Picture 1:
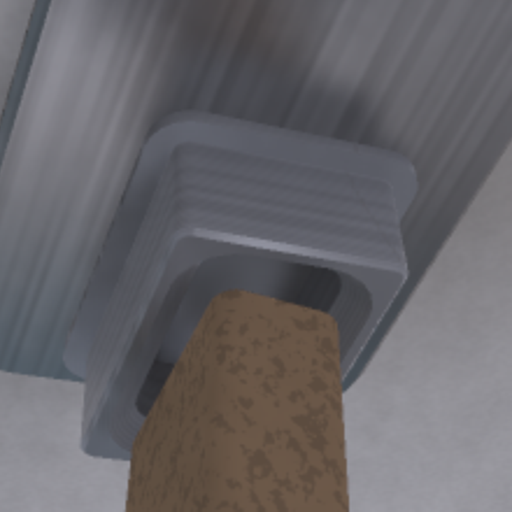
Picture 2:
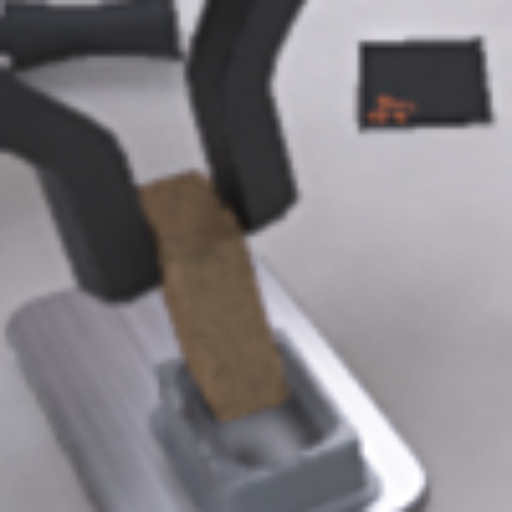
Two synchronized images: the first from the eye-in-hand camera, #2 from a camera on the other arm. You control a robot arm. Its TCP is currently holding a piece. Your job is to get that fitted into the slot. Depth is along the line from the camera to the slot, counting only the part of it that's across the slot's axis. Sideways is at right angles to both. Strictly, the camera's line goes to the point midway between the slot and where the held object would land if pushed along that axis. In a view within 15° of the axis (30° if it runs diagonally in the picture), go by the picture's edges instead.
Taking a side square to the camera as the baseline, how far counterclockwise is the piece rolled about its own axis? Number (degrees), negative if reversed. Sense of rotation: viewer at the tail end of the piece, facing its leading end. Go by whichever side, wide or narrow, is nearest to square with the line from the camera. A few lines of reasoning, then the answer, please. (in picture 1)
Across its leading end, its midline runs from (180, 368) to (281, 393)
Square to the camera, that would run from (177, 380) to (285, 381)
So it's rolled about 20° clockwise
=> -20

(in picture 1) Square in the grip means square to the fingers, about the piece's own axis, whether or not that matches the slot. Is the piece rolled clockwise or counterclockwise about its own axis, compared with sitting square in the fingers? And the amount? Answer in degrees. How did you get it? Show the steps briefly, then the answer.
Across its leading end, its midline runs from (180, 368) to (281, 393)
Square in the fingers, that would run from (177, 380) to (285, 381)
So it's rolled about 20° clockwise
=> clockwise, 20 deg

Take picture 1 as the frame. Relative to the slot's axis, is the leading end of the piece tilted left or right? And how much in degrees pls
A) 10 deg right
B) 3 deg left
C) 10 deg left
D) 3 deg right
D

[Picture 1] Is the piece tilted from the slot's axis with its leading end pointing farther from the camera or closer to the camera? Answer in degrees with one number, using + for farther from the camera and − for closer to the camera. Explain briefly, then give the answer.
If it were straight, the piece would be seen about 56° from end-on
It's seen about 53° from end-on
Its tail end leans 56 - 53 = 3° closer to the camera, so its leading end points farther from the camera
=> 3

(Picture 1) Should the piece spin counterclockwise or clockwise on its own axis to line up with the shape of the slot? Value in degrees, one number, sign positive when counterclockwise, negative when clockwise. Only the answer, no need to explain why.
3

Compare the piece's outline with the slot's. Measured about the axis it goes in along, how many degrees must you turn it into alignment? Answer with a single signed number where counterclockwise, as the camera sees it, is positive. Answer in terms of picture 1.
+3 degrees

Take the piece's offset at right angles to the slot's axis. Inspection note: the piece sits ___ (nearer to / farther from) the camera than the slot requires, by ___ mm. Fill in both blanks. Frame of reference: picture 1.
Nearer to, 2.9 mm

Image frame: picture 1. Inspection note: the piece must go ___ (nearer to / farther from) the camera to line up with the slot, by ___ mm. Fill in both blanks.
Farther from, 2.9 mm

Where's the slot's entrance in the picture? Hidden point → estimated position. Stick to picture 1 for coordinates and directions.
(235, 369)

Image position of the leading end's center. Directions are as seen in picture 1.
(231, 381)

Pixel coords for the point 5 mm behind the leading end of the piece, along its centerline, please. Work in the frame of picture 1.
(229, 443)

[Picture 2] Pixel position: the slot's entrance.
(255, 399)

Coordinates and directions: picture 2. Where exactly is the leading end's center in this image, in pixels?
(234, 374)

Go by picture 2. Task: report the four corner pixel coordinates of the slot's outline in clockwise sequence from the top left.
(183, 369), (266, 342), (329, 431), (243, 462)

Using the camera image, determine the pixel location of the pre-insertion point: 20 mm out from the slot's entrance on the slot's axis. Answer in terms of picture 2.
(232, 272)

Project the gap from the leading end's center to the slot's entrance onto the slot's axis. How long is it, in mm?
2.9 mm

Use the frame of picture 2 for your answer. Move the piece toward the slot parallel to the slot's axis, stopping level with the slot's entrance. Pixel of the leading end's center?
(237, 391)

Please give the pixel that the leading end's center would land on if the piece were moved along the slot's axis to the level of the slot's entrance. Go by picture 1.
(230, 346)
